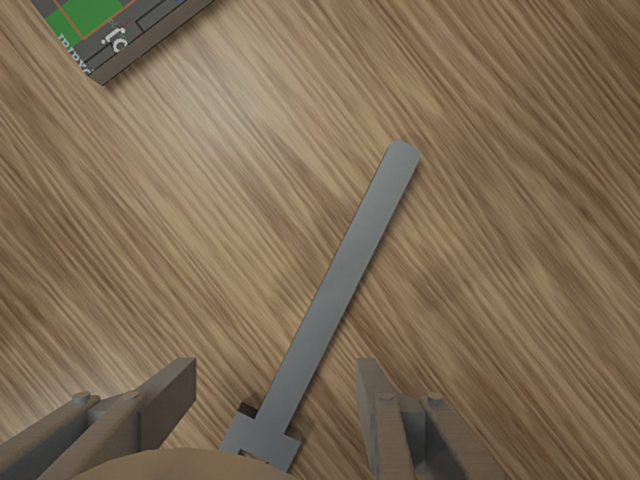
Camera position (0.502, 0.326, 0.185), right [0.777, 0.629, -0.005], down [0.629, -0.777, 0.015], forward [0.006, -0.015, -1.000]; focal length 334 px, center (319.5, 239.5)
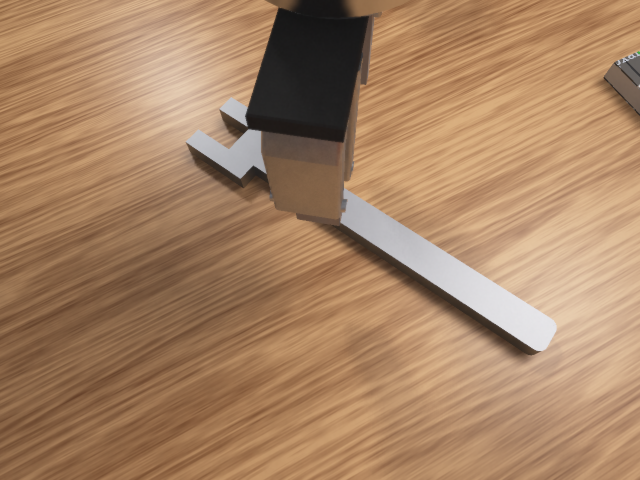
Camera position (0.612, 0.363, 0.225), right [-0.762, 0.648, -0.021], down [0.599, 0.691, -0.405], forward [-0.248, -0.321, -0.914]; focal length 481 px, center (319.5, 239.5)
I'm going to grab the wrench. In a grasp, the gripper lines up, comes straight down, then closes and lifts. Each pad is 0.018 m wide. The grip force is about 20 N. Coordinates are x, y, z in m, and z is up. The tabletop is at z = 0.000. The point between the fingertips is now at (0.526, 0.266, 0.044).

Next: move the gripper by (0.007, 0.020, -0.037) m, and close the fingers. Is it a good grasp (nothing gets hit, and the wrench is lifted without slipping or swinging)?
Yes.

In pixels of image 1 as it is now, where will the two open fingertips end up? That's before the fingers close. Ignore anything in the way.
(256, 329) and (382, 329)

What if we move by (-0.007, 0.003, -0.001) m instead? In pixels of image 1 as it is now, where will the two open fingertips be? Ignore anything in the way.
(189, 361) and (347, 362)

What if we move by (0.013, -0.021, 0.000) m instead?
(191, 435) and (349, 436)
